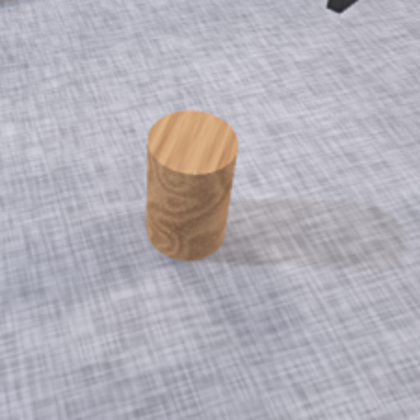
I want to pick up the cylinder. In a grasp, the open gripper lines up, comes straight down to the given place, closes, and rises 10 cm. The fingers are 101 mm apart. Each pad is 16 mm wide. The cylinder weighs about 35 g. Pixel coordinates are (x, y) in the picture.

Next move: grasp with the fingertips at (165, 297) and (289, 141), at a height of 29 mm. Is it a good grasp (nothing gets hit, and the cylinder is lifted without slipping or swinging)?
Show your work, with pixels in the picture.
Way in: clear.
The fingers overlap it by 28 mm from their tips.
They meet a corner or a slope.
That's too steep for friction to hold.
Answer: No
